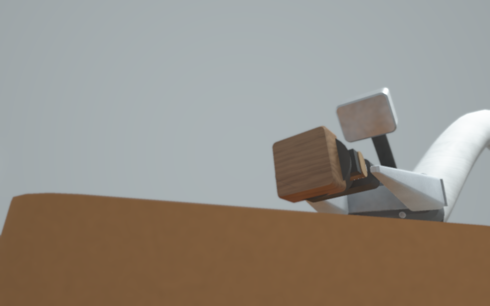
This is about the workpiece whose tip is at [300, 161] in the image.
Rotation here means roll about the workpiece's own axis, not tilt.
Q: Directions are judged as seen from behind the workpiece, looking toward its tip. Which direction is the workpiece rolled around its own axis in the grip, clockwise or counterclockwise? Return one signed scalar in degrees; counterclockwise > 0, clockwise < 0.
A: -6
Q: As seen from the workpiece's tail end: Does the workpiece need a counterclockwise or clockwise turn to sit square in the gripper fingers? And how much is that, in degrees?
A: counterclockwise, 6°
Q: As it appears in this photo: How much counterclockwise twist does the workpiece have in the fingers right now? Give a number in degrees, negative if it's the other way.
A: 6
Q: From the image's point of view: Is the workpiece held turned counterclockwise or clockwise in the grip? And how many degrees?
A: counterclockwise, 6°
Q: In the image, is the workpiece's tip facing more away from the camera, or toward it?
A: toward
